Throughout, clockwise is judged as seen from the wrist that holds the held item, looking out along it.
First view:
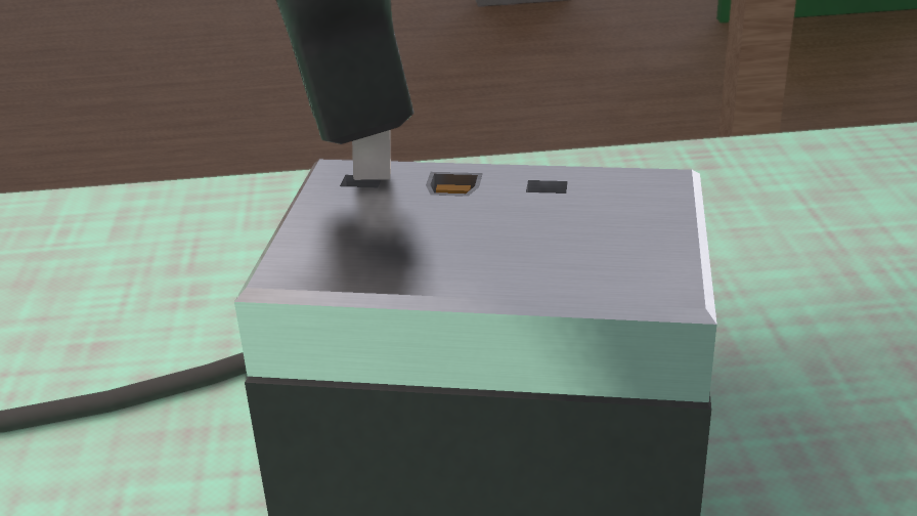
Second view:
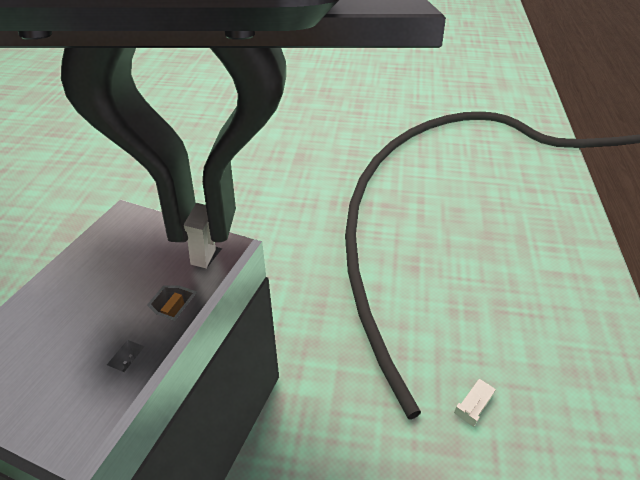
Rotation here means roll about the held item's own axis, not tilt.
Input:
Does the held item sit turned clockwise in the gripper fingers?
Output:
Yes
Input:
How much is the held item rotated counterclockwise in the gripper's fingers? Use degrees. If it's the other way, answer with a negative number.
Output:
-13
